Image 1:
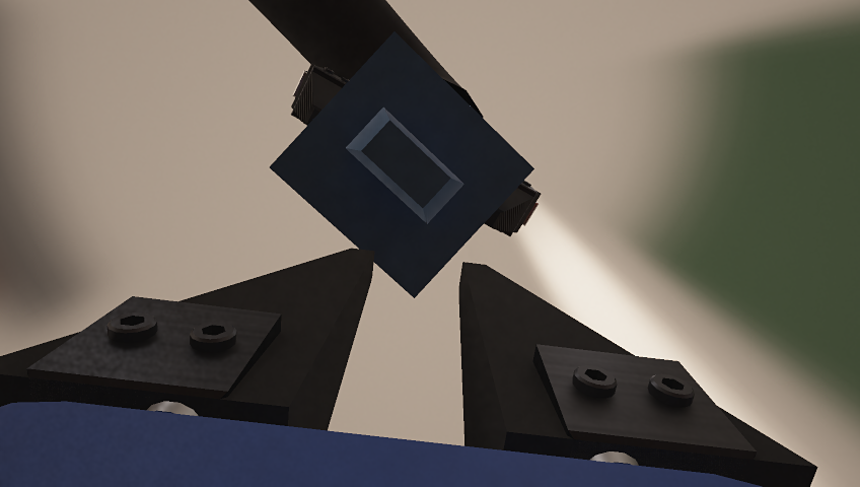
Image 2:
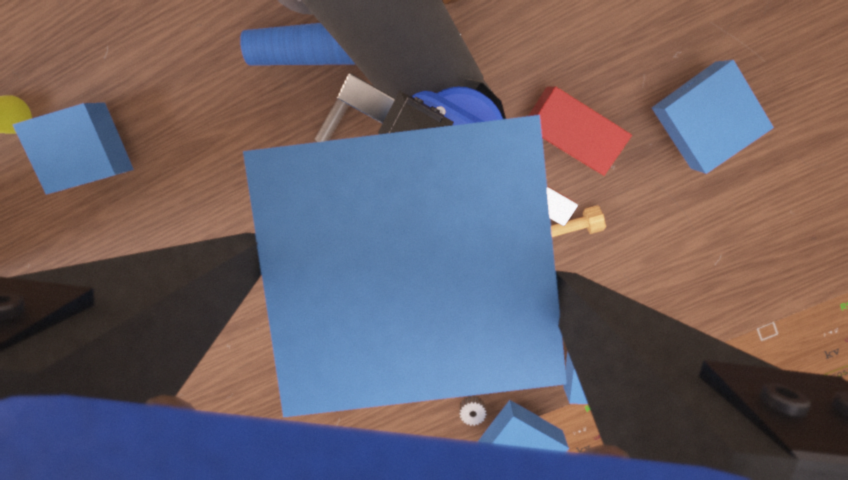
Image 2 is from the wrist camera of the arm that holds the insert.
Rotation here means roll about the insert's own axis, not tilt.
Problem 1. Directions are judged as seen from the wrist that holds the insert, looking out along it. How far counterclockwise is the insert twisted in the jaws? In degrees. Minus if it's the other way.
14
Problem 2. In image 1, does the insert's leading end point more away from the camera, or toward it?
Toward
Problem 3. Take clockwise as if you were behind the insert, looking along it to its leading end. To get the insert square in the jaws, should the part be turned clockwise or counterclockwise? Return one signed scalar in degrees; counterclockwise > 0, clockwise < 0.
-14
